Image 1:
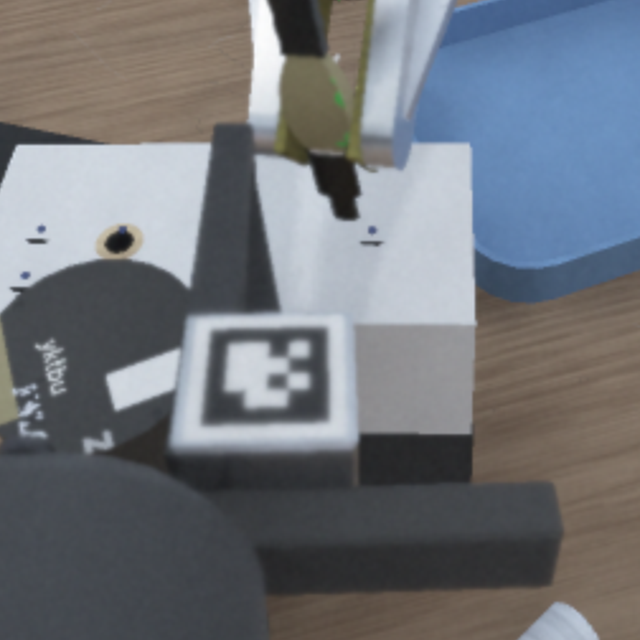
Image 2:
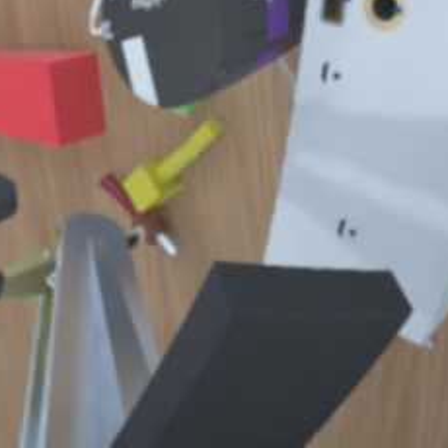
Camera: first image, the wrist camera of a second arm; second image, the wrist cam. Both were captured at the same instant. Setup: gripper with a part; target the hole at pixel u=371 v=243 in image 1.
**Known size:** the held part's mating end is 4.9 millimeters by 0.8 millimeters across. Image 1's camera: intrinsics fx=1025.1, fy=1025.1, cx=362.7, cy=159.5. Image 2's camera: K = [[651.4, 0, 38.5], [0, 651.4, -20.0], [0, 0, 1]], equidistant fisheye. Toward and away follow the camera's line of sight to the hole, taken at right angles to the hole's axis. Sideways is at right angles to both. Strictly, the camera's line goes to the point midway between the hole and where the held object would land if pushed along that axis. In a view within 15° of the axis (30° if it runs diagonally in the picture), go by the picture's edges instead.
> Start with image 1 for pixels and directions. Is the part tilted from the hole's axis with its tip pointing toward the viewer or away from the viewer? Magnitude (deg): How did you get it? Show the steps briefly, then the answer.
If it were straight, the part would be seen about 41° from end-on
It's seen about 42° from end-on
Its tail end leans 42 - 41 = 1° away from the viewer, so its tip points toward the viewer
Answer: Toward, 1°

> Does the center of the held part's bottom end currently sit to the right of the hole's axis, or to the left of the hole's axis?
Left

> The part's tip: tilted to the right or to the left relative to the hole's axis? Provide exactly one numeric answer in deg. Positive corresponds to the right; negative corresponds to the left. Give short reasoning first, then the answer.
Tip at (345, 218)
30 mm back along its center line: (313, 87)
If it were straight, that would be at (331, 86)
The difference has a component of 18.4 px to the left
At about 6.78 px/mm, that's 18.4 / 6.78 = 2.7 mm
Its tail end leans asin(2.7 / 30) = 5° that way, so its tip points to the right
Answer: 5

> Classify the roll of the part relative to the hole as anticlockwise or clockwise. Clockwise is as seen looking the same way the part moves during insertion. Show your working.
Across its tip, its midline runs from (332, 217) to (358, 220)
Matched to the hole, that would run from (332, 219) to (359, 218)
So it's rolled about 12° clockwise
Answer: Clockwise

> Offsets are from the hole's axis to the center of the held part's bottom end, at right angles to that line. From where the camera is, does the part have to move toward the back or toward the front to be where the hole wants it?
back

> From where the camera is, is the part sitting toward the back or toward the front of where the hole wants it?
front
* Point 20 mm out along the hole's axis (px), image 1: (366, 181)
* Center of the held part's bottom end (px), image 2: (137, 239)
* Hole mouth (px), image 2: (341, 227)
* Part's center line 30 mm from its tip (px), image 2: (28, 276)
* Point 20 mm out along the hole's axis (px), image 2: (297, 260)
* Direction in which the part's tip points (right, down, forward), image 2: [0.81, -0.02, 0.58]
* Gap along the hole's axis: 42.7 mm
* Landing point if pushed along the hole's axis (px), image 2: (251, 182)
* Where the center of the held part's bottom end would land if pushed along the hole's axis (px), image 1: (360, 358)

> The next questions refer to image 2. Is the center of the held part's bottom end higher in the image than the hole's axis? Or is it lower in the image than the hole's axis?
Higher

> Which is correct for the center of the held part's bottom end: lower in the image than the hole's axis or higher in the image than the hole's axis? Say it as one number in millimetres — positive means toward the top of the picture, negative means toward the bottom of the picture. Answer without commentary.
23.2
